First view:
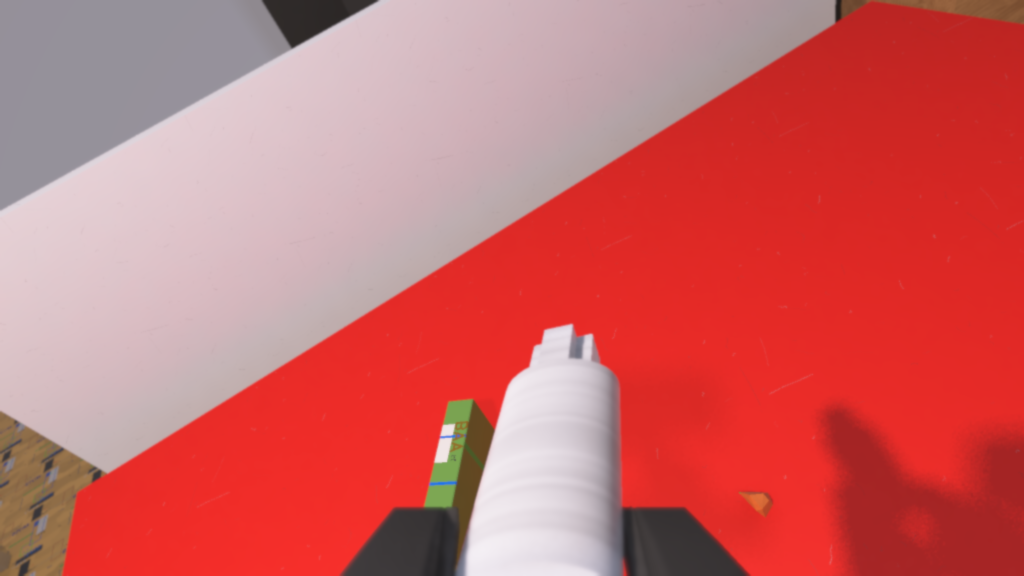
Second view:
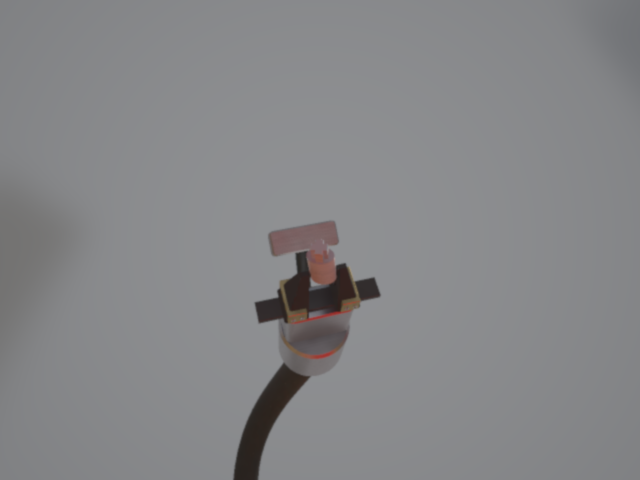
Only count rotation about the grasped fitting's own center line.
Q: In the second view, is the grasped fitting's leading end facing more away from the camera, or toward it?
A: Toward
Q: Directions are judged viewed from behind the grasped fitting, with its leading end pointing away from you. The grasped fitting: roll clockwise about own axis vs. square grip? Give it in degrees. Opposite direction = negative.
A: -18.3
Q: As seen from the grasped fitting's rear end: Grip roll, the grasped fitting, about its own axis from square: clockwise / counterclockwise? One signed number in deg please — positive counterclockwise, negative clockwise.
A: 18.3
